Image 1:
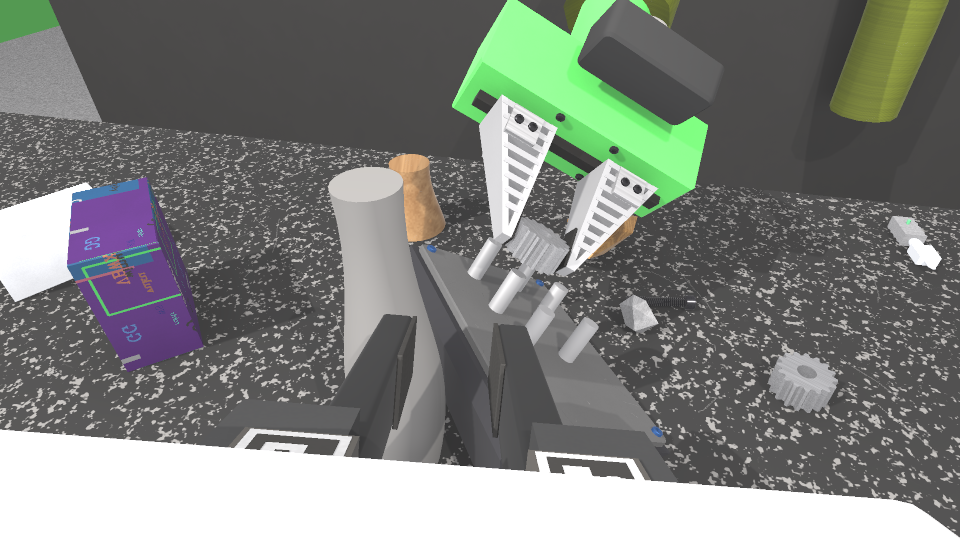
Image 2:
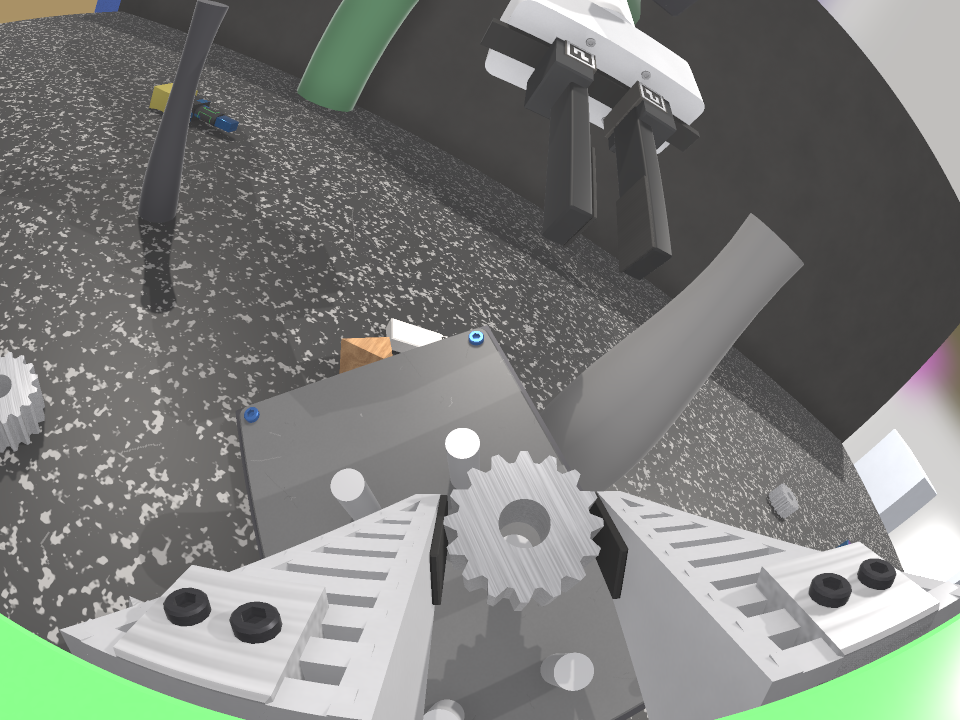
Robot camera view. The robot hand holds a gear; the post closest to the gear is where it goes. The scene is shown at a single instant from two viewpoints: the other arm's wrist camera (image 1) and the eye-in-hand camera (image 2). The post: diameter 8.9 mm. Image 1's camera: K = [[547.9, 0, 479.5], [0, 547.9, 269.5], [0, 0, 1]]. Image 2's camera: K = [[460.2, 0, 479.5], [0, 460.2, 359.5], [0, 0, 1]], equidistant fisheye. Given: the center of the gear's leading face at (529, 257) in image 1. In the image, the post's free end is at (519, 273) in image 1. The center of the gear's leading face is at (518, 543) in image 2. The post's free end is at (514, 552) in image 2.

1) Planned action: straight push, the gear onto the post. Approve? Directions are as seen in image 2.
Yes. It's lined up and straight, so slide it straight on.
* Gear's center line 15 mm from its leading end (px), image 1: (544, 233)
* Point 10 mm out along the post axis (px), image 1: (529, 257)
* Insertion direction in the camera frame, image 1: [-0.50, 0.79, 0.35]
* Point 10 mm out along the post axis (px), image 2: (517, 542)
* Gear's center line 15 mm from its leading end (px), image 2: (524, 523)
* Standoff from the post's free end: 9.9 mm
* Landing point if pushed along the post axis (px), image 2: (515, 553)
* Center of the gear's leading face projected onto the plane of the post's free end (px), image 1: (518, 273)
